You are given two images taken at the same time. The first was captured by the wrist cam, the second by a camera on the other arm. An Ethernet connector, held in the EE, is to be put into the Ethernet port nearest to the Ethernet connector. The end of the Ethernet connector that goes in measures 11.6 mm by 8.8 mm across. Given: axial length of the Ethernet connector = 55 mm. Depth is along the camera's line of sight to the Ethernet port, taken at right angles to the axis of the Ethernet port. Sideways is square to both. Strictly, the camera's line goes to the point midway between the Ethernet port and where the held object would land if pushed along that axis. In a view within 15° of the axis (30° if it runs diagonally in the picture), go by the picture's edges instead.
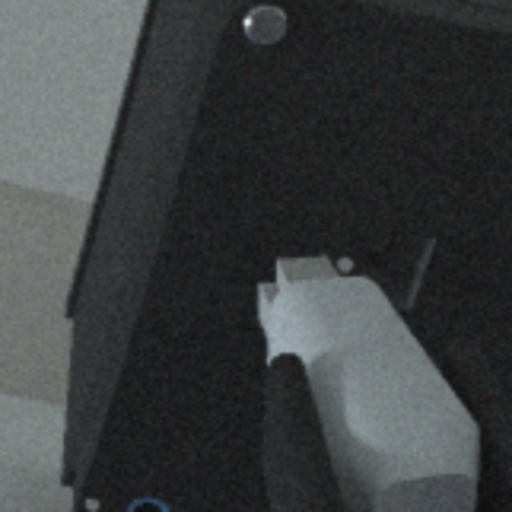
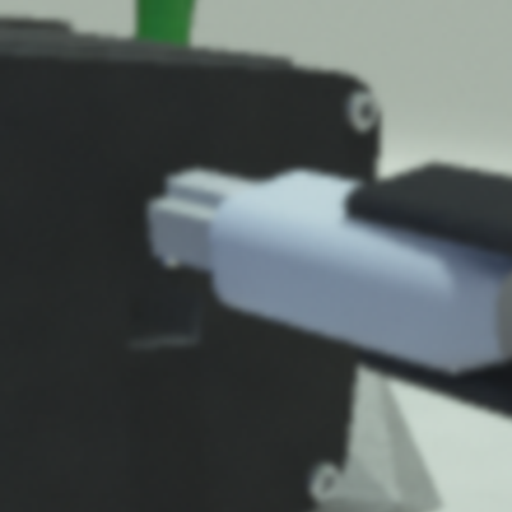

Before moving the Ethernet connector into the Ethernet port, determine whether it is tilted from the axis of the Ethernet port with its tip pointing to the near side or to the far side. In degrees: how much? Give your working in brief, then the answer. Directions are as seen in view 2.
If it were straight, the Ethernet connector would be seen about 38° from end-on
It's seen about 42° from end-on
Its tail end leans 42 - 38 = 4° to the far side, so its tip points to the near side
Answer: 4° to the near side
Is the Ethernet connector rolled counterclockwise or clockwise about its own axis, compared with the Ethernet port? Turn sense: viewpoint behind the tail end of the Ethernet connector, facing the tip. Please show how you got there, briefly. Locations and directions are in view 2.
Across its tip, its midline runs from [181, 183] to [187, 248]
Matched to the Ethernet port, that would run from [187, 182] to [181, 250]
So it's rolled about 14° counterclockwise
Answer: counterclockwise
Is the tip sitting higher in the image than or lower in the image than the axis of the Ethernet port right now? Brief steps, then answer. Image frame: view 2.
Tip at [184, 216], Ethernet port at [166, 320]
Gap along the axis ≈ 6.2 mm
Pushed straight in, it lands at [156, 208]
Its miss has a component of 103.2 px toward the top of the picture
Scale that way ≈ 7.55 px/mm
Offset = 103.2 / 7.55 = 13.7 mm
Answer: higher
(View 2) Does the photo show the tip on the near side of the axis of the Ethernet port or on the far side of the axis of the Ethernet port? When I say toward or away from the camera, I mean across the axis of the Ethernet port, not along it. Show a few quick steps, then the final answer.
View 2: tip at [184, 216], Ethernet port at [166, 320]
View 1: tip at [300, 296], Ethernet port at [401, 272]
Let g be the gap along the axis, d the offset away from view 2's camera, and s the offset downward in view 2
s ≈ -13.7 mm
In view 2 it looks -2.3 mm out along the axis: 0.63 g + 0.78 d + 0.04 s = -2.3
In view 1 it looks -4.0 mm out along the axis: 0.51 g - 0.42 d + 0.75 s = -4.0
Solving: g = 6.3 mm, d = -7.3 mm
Answer: near side
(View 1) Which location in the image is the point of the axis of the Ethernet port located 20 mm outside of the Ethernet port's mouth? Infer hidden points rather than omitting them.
[441, 339]
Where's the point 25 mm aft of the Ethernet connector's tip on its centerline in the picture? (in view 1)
[343, 381]
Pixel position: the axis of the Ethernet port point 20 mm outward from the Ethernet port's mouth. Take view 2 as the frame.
[261, 354]
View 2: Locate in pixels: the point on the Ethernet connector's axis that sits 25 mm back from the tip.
[324, 252]
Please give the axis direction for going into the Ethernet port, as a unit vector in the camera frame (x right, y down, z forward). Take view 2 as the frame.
[-0.55, -0.10, 0.83]
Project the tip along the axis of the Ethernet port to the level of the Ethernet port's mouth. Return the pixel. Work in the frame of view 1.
[292, 276]
